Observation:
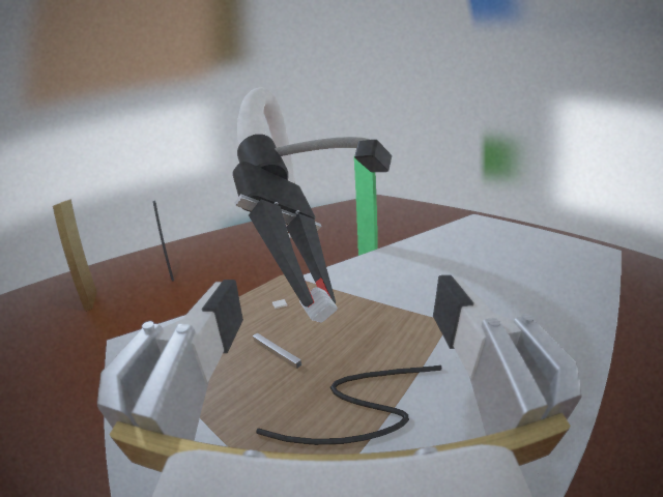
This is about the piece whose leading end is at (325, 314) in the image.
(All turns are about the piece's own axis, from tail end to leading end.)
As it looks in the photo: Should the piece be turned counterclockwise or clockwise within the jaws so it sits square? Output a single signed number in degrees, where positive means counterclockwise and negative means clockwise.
+16
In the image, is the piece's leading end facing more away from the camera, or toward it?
Toward
